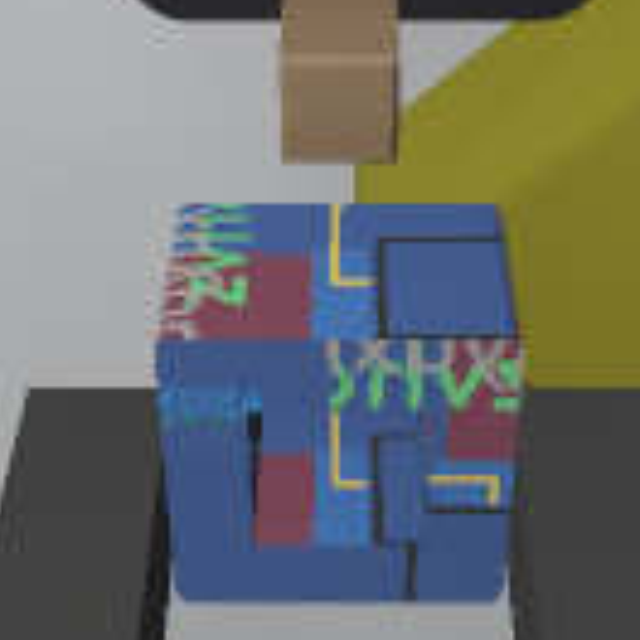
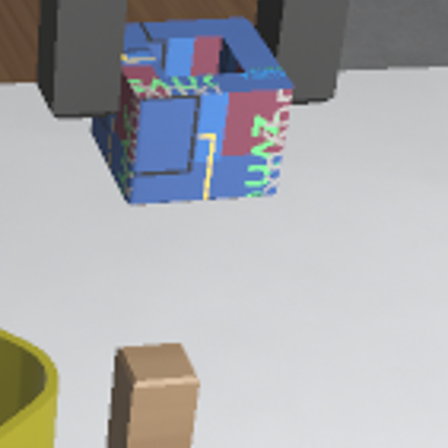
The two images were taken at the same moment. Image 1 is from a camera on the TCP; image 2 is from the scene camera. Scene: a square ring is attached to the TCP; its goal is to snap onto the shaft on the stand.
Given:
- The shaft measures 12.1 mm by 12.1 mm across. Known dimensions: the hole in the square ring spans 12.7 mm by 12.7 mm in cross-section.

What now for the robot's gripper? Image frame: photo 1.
It's lined up and straight, so guide it straight on.
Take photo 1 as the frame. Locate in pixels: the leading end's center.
(339, 333)
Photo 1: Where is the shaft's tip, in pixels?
(339, 114)
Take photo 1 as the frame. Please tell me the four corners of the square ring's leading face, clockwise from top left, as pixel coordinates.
(177, 201), (502, 201), (484, 451), (195, 451)
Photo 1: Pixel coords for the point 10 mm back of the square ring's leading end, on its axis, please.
(339, 410)
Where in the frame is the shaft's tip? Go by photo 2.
(157, 361)
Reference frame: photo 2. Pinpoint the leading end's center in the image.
(181, 162)
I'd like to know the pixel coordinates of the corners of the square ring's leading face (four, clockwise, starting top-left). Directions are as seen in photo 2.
(89, 130), (232, 121), (278, 196), (127, 206)
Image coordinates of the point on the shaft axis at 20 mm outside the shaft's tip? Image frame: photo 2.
(169, 262)
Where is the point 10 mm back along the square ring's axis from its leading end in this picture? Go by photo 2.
(188, 104)
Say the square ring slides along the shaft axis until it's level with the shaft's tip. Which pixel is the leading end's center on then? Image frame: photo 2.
(158, 361)
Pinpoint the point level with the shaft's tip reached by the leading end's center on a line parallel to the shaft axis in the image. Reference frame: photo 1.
(339, 113)
